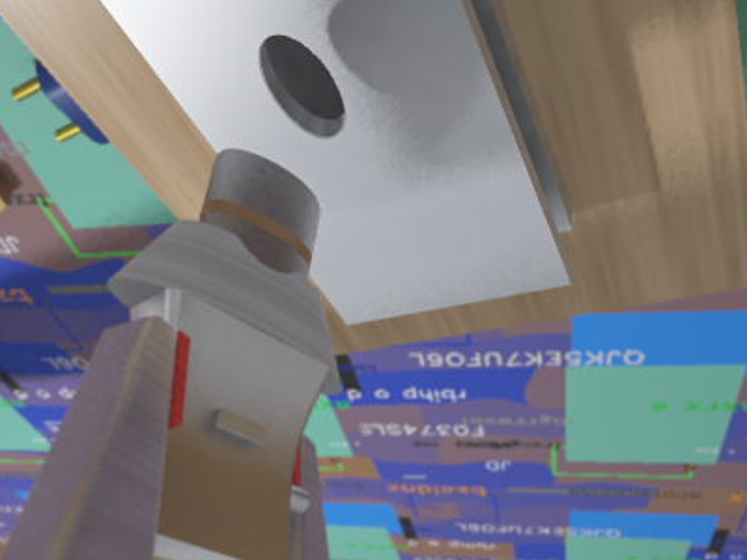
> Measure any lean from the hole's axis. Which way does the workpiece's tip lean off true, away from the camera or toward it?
Toward
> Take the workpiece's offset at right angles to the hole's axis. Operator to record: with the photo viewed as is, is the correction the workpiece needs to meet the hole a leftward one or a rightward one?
Rightward
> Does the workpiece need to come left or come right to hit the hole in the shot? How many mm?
Right, 2 mm
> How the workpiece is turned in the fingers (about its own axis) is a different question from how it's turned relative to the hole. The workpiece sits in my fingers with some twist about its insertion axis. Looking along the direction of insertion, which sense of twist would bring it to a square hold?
Clockwise
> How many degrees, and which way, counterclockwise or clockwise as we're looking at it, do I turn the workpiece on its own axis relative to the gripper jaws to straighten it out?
21 degrees clockwise
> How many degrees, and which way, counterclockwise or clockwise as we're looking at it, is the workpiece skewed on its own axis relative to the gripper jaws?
21 degrees counterclockwise
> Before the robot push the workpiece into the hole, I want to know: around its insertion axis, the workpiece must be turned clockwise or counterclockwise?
Clockwise
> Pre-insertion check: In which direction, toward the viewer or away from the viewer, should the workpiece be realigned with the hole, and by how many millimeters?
Toward the viewer, 3 mm
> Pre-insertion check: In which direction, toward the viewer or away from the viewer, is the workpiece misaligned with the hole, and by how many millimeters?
Away from the viewer, 3 mm
